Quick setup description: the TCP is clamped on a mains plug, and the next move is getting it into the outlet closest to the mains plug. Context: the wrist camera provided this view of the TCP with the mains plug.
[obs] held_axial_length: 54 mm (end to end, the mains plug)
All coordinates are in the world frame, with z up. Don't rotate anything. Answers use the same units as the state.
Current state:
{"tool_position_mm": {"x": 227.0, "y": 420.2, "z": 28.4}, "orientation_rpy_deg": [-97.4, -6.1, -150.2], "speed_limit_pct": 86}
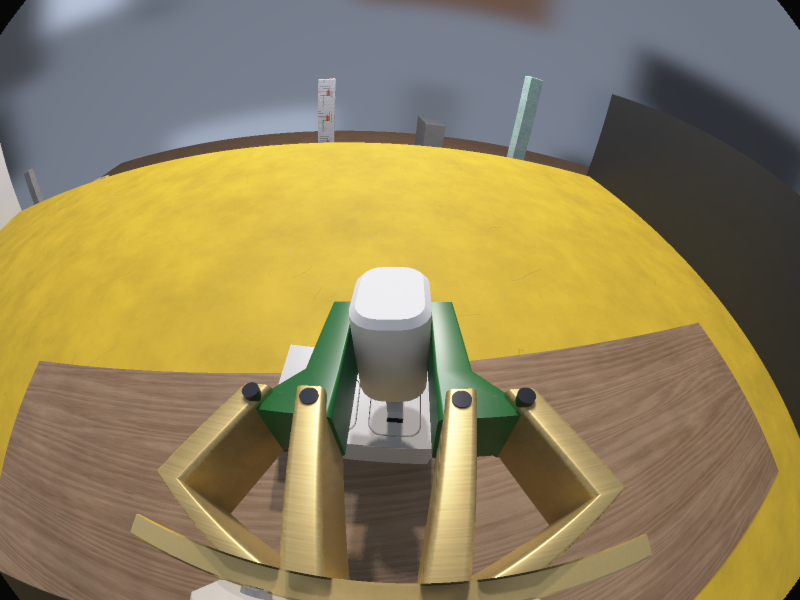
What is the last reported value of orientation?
[-97.4, -6.1, -150.2]
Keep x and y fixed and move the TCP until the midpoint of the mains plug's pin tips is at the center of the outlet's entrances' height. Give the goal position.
{"x": 227.0, "y": 420.2, "z": 21.6}
